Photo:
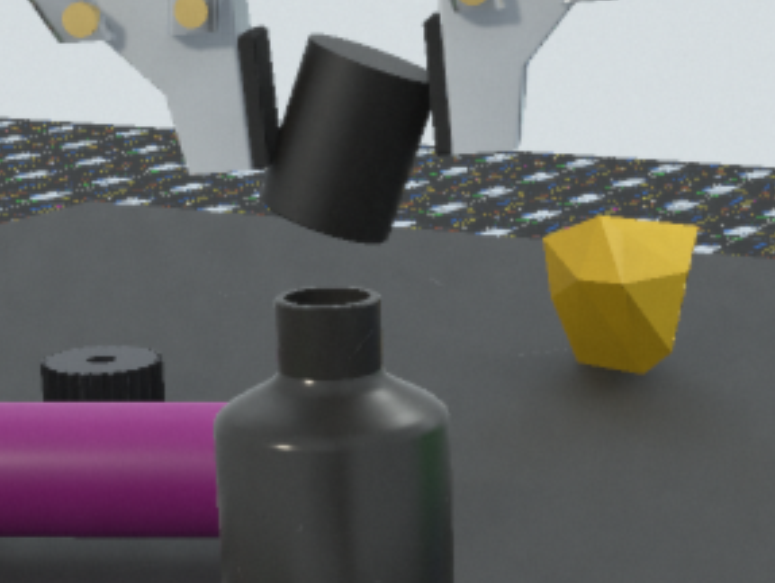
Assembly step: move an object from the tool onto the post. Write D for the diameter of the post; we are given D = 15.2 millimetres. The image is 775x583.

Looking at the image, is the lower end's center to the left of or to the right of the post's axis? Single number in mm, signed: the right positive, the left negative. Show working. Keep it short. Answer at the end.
Lower end at [323, 218], post at [327, 296]
Gap along the axis ≈ 11.4 mm
Pushed straight on, it lands at [326, 298]
Its miss has a component of 0.8 px to the left
Scale that way ≈ 7.03 px/mm
Offset = 0.8 / 7.03 = 0.1 mm
=> -0.1
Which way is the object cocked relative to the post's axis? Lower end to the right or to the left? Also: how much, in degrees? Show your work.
Lower end at [323, 218]
20 mm back along its center line: [367, 83]
If it were straight, that would be at [317, 74]
The difference has a component of 49.4 px to the right
At about 7.27 px/mm, that's 49.4 / 7.27 = 6.8 mm
Its top leans asin(6.8 / 20) = 20° that way, so its lower end points to the left
=> 20° left
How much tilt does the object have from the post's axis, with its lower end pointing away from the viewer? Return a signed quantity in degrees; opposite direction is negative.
3
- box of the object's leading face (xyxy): [258, 193, 387, 244]
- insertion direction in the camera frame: [0.01, 0.95, 0.31]
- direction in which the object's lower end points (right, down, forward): [-0.33, 0.89, 0.31]
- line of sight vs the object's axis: 78°
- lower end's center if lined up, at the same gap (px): [324, 217]
